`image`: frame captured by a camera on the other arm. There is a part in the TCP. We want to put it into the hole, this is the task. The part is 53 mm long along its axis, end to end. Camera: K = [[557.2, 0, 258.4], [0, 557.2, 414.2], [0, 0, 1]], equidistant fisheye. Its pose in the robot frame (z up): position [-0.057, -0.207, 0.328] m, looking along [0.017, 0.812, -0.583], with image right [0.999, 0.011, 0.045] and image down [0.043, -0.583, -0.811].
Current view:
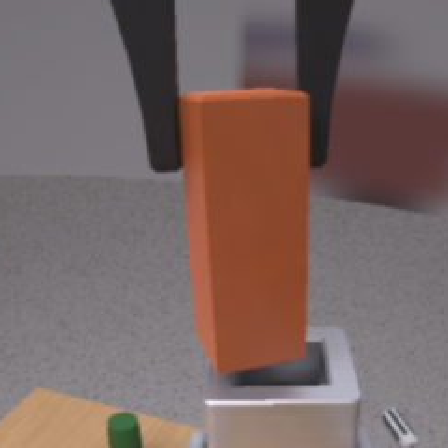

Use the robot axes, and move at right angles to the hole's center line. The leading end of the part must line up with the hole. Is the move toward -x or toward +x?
+x
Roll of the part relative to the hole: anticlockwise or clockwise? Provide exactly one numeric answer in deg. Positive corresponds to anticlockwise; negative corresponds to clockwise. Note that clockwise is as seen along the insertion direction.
19
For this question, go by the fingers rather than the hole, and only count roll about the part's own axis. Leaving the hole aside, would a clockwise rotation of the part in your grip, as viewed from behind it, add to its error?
No
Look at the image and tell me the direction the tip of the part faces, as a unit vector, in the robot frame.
[0.07, 0.00, -1.00]
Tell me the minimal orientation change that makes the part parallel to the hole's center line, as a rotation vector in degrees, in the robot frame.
[1, 0, 0]
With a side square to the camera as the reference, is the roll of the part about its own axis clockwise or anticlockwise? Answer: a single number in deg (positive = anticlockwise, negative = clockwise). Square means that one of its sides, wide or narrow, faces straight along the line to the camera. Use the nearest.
17
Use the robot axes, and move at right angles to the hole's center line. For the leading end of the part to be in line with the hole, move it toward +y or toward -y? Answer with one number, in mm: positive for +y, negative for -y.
-0.5
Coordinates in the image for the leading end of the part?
x=248, y=348
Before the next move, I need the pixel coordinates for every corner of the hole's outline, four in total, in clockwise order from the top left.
x=238, y=339, x=321, y=338, x=329, y=383, x=234, y=384
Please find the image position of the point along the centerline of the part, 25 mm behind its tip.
x=244, y=236
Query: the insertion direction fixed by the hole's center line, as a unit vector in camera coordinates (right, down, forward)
[0.02, 0.81, 0.59]
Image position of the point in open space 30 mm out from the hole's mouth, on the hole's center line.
x=280, y=225
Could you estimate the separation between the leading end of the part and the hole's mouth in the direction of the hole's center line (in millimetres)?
2.7
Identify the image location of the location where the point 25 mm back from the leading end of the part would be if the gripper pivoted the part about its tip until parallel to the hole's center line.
x=244, y=236
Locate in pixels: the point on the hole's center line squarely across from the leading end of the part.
x=280, y=348
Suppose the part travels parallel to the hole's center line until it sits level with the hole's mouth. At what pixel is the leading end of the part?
x=249, y=359
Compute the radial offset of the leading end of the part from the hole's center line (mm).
6.9
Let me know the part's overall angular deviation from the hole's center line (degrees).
1
